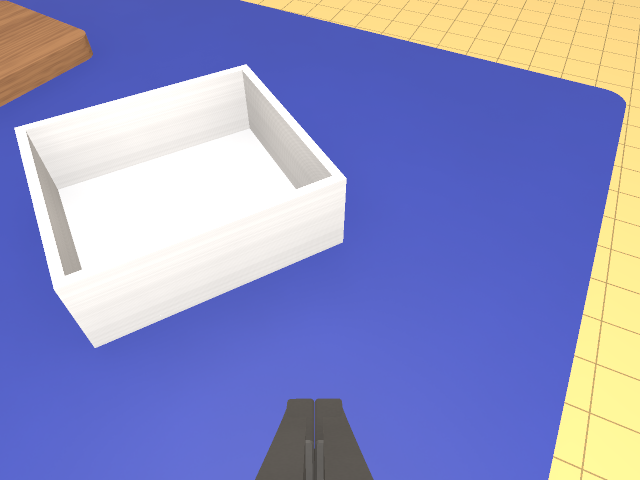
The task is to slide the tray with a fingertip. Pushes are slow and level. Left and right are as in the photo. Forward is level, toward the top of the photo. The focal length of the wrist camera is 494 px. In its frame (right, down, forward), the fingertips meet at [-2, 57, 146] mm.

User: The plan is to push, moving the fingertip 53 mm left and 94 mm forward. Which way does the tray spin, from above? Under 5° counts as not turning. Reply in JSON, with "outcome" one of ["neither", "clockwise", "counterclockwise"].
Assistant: {"outcome": "neither"}
